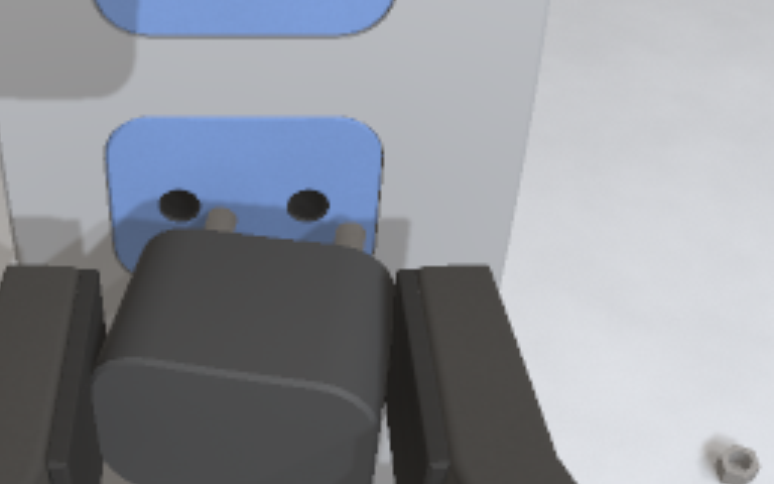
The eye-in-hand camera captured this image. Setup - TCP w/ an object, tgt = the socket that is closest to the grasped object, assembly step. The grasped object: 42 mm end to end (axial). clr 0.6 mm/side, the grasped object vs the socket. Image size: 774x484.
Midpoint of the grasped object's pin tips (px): (286, 223)
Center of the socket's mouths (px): (243, 206)
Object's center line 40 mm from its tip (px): (233, 432)
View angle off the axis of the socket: 39°
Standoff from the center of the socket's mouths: 2.2 mm
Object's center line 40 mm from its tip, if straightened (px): (296, 438)
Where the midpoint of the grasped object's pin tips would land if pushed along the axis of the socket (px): (286, 214)
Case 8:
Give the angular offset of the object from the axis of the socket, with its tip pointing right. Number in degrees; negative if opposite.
11
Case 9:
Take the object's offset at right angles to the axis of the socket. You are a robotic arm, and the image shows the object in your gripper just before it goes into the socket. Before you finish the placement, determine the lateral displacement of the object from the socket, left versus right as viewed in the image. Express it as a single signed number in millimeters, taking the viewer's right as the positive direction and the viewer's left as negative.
+6.3 mm
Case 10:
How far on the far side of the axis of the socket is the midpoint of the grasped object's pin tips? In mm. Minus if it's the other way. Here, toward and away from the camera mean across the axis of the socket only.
1.7
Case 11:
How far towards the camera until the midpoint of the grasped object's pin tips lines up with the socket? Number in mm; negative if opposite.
1.7
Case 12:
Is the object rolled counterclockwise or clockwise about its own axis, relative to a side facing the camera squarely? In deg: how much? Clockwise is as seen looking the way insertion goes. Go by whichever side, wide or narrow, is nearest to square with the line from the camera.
Counterclockwise, 9°
